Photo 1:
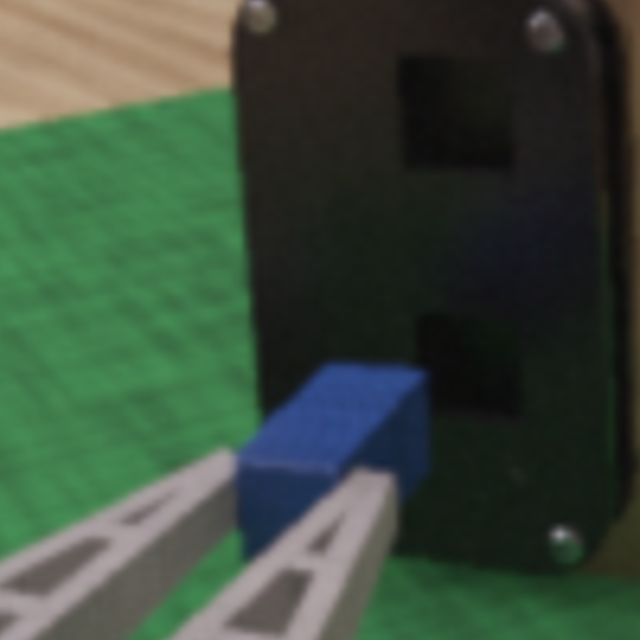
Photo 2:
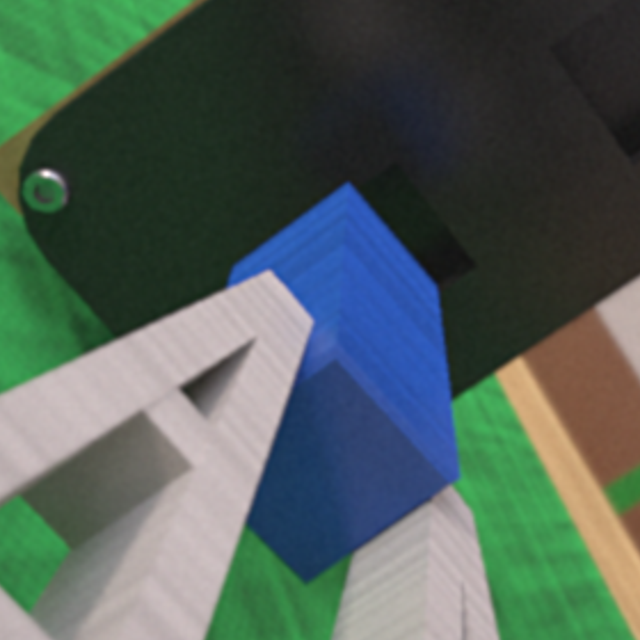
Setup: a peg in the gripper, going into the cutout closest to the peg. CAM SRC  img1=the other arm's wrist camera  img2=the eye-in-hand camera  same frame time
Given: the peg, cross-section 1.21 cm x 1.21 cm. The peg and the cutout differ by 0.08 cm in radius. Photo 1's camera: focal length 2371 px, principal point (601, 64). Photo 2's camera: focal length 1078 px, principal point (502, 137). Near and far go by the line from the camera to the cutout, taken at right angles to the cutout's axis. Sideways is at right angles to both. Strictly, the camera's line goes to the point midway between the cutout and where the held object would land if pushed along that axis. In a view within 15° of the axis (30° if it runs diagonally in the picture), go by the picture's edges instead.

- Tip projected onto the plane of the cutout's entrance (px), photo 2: (354, 214)
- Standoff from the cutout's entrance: 1.5 cm
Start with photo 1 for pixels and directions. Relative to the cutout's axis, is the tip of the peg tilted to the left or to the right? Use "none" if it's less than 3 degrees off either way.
none
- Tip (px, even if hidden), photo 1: (380, 414)
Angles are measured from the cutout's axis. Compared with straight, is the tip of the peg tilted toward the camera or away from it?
The tip is tilted 4.8° away from the camera.
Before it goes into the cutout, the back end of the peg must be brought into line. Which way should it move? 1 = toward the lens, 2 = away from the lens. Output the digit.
2
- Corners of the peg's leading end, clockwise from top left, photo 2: (243, 265), (347, 188), (427, 283), (326, 356)
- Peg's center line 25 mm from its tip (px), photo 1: (300, 502)
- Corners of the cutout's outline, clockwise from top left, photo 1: (414, 311), (518, 322), (523, 426), (420, 414)
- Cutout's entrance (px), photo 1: (469, 369)
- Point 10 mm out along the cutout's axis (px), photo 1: (437, 402)
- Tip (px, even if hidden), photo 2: (336, 274)
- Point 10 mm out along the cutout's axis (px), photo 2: (374, 293)
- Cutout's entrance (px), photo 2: (382, 253)
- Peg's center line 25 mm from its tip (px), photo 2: (323, 440)
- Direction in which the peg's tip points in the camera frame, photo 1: [0.26, -0.24, 0.93]
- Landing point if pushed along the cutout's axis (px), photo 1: (432, 362)
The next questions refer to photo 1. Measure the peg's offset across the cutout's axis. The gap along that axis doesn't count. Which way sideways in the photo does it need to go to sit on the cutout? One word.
right
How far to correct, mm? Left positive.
-4 mm
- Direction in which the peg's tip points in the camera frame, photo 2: [-0.11, -0.30, 0.95]
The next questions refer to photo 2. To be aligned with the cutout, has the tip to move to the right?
Yes
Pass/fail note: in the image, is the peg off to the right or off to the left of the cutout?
Off to the left
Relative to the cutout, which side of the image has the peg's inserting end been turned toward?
Left
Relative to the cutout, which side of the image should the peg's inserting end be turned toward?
Right
